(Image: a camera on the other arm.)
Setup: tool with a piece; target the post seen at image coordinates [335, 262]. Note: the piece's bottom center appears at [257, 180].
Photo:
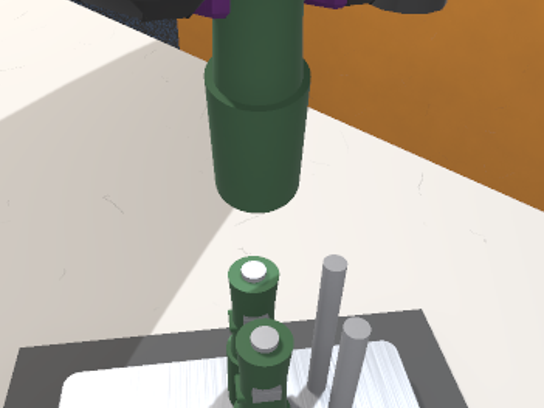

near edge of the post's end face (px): [335, 271]
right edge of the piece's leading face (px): [299, 184]
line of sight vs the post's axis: 46°
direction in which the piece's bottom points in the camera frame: [-0.04, 0.55, 0.83]
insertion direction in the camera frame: [-0.04, 0.76, 0.65]
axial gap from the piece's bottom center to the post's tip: 32 mm
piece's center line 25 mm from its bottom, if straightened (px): [259, 16]
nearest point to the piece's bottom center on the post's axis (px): [354, 136]
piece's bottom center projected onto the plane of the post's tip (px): [255, 311]
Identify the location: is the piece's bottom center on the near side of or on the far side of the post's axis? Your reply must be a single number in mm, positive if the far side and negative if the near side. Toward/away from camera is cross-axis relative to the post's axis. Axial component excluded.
-16
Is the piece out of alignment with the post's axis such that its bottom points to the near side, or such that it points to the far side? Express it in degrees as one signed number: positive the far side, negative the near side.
16
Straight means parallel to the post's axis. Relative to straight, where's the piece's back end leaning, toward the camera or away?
It's leaning toward the camera.
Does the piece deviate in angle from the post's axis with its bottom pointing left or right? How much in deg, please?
left, 1°
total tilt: 16°
